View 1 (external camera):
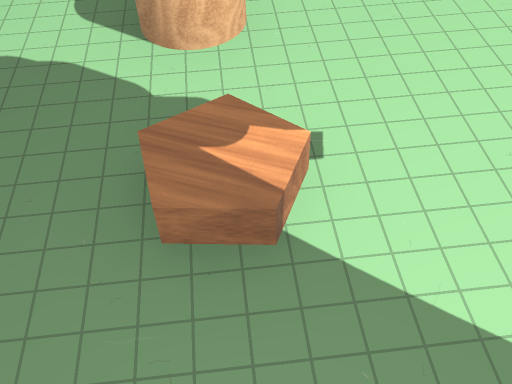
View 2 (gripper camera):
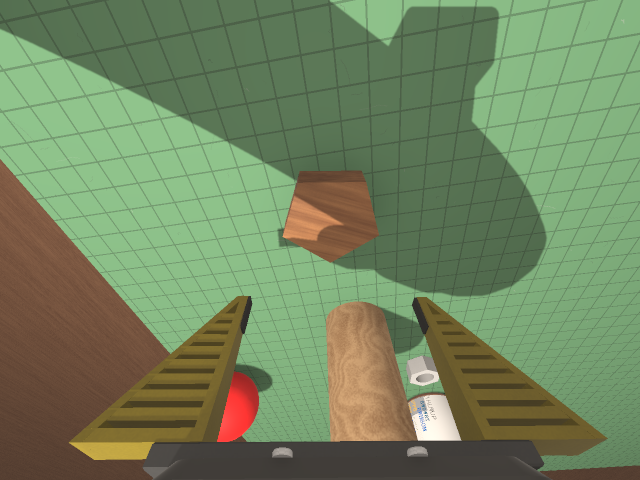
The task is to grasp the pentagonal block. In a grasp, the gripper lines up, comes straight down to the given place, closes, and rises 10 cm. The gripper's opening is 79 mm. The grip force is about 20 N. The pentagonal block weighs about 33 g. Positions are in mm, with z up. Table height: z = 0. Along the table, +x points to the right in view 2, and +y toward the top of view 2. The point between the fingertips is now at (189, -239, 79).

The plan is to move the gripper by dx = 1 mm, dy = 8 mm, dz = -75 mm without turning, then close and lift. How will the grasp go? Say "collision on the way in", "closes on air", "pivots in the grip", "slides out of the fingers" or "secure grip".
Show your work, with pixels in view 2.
Open fingertips: (273, 211) and (384, 213)
Their height above the table: 5 mm
Way in: clear.
The fingers overlap it by 15 mm from their tips.
Width at the pads: 60 mm
Once gripped, the pads press on it about 20° from head-on.
Weight: about 33 g
Center of mass: (330, 215), 2 mm horizontally from the middle of where it's gripped
The pads can hold that.
Answer: secure grip

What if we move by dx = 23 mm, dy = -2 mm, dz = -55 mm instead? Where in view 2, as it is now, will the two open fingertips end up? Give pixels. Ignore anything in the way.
(303, 238) and (420, 239)

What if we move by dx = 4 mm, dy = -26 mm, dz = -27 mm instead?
(273, 294) and (398, 295)

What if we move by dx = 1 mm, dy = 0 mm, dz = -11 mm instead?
(258, 283) and (408, 285)

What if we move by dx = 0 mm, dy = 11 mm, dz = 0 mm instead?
(248, 283) and (417, 285)

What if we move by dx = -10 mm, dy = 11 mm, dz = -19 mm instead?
(237, 256) and (387, 258)

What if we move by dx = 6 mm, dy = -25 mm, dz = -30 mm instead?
(277, 290) and (400, 291)

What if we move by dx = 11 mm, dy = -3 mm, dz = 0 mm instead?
(274, 303) and (433, 304)

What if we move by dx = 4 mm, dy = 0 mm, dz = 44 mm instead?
(237, 397) and (462, 396)
